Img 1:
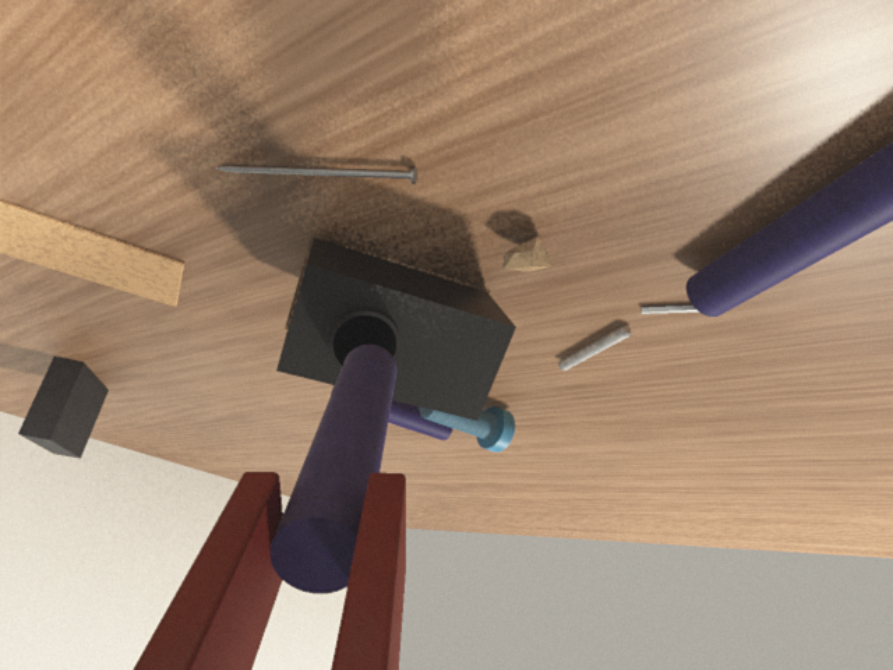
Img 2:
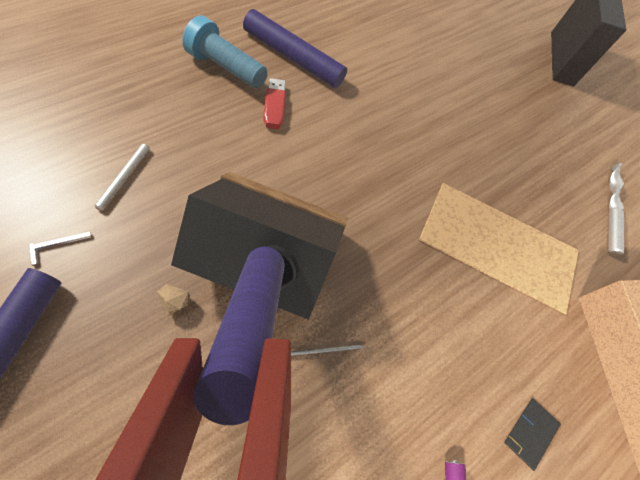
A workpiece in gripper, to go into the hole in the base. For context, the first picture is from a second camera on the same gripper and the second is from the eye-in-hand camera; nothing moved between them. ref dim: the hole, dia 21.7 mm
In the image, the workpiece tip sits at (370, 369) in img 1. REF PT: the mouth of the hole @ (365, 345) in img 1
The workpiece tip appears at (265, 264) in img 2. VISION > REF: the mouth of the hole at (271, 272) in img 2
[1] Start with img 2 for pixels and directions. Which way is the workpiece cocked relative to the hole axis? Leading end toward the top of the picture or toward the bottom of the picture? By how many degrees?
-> up, 1°

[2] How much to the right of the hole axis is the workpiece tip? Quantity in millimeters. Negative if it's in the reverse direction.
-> -1

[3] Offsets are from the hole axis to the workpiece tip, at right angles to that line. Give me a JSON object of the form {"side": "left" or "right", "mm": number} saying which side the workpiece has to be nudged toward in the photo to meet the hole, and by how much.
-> {"side": "right", "mm": 1}

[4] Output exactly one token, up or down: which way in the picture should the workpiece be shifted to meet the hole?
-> down

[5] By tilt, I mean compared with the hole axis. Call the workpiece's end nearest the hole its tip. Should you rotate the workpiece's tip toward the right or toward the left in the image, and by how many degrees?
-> Toward the right, 9°

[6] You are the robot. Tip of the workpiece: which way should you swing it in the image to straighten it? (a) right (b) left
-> a
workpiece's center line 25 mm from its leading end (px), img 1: (360, 402)
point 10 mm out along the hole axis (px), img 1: (366, 356)
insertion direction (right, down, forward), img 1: [-0.16, -0.35, 0.92]
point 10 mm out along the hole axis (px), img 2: (266, 280)
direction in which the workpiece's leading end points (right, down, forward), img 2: [-0.01, -0.34, 0.94]
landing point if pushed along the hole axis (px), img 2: (268, 259)
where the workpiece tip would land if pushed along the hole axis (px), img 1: (369, 362)

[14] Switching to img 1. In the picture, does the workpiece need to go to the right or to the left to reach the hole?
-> It needs to go to the left.

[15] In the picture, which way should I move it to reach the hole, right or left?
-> left

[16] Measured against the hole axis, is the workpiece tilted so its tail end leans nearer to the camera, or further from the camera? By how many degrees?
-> nearer, 1°

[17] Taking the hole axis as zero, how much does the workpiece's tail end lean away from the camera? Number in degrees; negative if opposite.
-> -1
